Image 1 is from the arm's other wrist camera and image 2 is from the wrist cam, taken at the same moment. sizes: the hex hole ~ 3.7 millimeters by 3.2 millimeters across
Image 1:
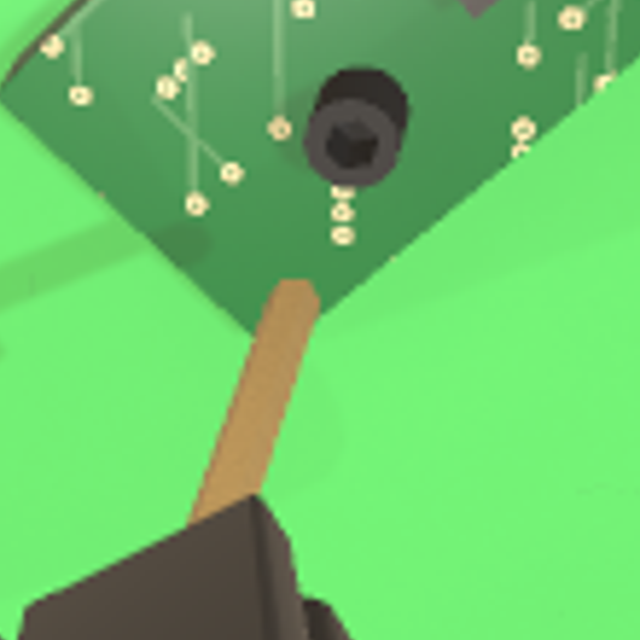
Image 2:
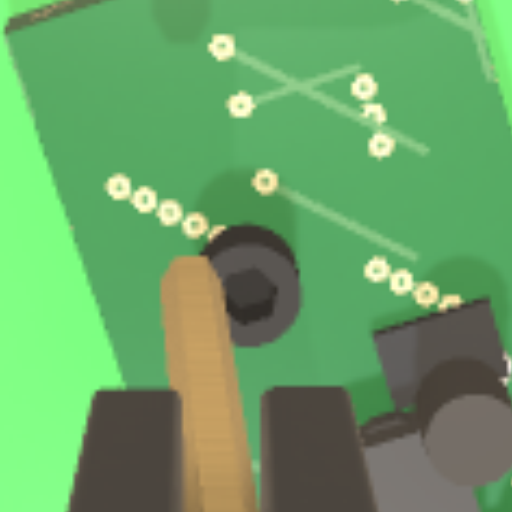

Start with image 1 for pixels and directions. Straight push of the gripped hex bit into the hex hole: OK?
Not yet. Twist the gripped hex bit 17 degrees counterclockwise, as seen from its tail end. Shift the gripped hex bit 5.2 mm closer to the camera. Then push it straight in.
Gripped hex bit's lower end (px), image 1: (295, 298)
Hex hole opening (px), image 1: (351, 145)
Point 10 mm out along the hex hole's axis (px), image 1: (328, 220)
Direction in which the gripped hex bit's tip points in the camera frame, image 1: [0.20, -0.61, 0.76]
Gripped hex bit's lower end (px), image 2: (190, 281)
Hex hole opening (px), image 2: (248, 296)
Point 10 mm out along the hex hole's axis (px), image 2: (253, 344)
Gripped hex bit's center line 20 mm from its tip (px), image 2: (205, 397)
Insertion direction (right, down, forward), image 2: [-0.01, -0.37, 0.93]
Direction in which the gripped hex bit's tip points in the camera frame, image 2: [-0.04, -0.39, 0.92]
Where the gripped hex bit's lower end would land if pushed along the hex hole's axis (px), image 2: (189, 231)
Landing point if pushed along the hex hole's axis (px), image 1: (322, 211)
